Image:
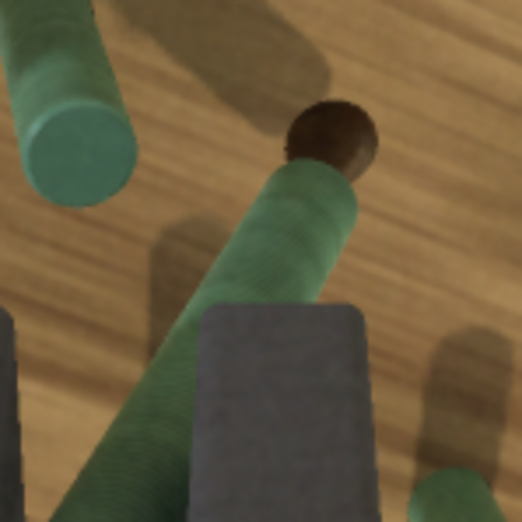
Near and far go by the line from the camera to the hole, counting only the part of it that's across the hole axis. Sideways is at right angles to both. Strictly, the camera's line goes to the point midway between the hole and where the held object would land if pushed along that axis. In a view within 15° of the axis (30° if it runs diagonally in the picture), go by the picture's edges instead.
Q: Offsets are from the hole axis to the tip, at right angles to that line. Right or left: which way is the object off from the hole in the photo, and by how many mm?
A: Left, 3.3 mm

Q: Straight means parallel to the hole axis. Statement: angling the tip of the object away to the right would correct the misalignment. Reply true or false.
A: false
